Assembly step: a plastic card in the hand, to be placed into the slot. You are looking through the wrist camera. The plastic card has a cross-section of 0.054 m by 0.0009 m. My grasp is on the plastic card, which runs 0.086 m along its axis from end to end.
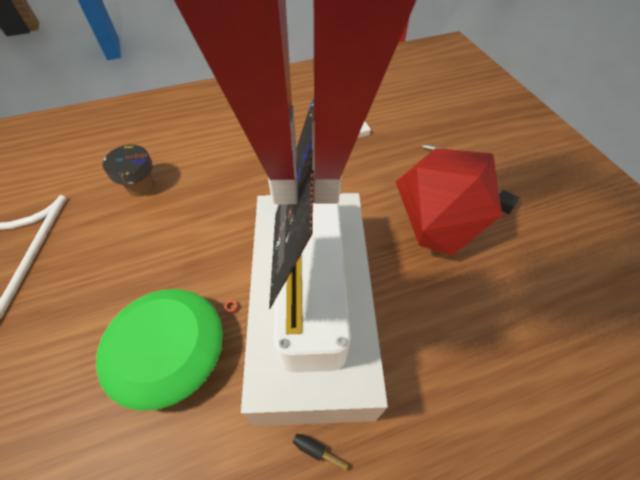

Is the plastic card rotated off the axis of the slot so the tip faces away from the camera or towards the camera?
Away
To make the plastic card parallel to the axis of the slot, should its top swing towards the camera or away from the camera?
Away
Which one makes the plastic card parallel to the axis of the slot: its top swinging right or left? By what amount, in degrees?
13° left
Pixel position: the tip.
[272, 259]
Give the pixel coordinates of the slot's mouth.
[293, 282]
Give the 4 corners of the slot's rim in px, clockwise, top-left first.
[291, 243], [296, 243], [296, 328], [291, 328]
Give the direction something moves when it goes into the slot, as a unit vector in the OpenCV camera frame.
[0.00, 0.57, 0.82]
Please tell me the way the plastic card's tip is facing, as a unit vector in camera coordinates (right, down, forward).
[-0.26, 0.42, 0.87]
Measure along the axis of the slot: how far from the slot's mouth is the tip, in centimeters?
2.72 cm
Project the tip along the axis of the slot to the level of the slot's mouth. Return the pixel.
[277, 283]
